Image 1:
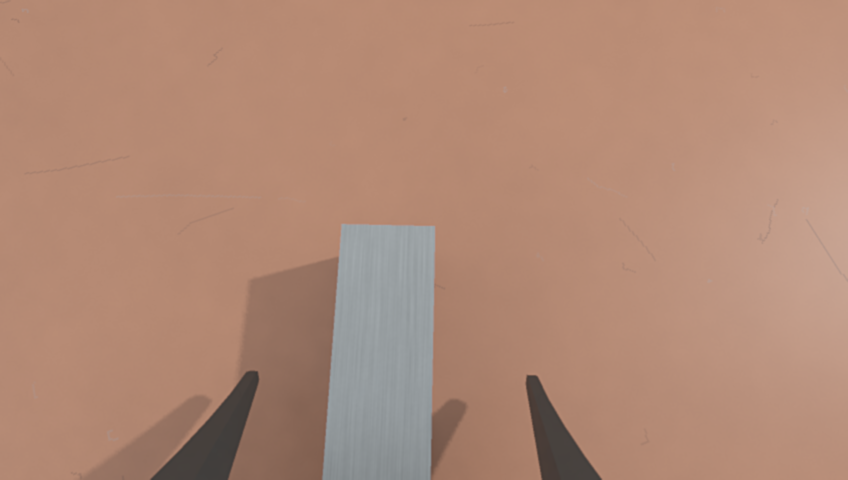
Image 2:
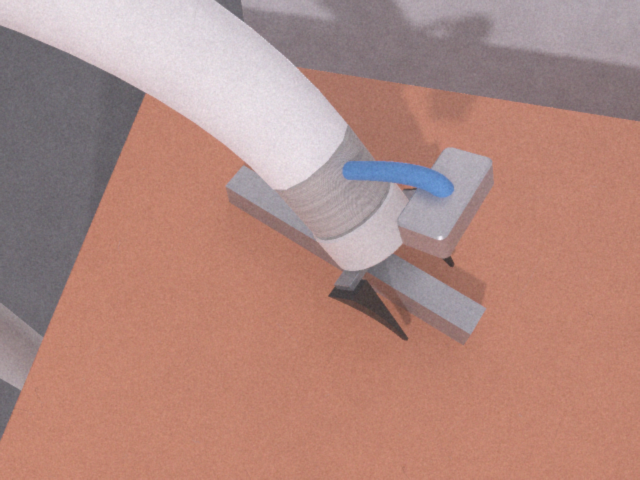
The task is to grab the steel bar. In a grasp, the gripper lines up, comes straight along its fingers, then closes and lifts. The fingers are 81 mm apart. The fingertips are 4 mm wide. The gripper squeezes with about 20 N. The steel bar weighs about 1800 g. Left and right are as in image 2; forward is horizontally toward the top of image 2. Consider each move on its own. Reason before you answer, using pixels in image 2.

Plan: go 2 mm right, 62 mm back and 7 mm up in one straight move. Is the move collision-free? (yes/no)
Path of the gripper's tip: (430, 301) to (439, 368)
Height above the table: 18 mm to 25 mm
After 30 mm, a finger hits the steel bar at (441, 282).
Answer: no

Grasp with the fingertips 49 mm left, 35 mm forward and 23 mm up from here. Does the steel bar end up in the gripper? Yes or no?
Open fingertips: (350, 290) and (398, 221)
Their height above the table: 41 mm
Way in: clear.
Between the pads: nothing. They close 13 mm to the side of it.
Answer: No

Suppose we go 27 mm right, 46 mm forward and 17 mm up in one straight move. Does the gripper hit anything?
Path of the gripper's tip: (430, 301) to (458, 247)
Height above the table: 18 mm to 35 mm
After 31 mm, a finger hits the steel bar at (424, 307).
Answer: Yes
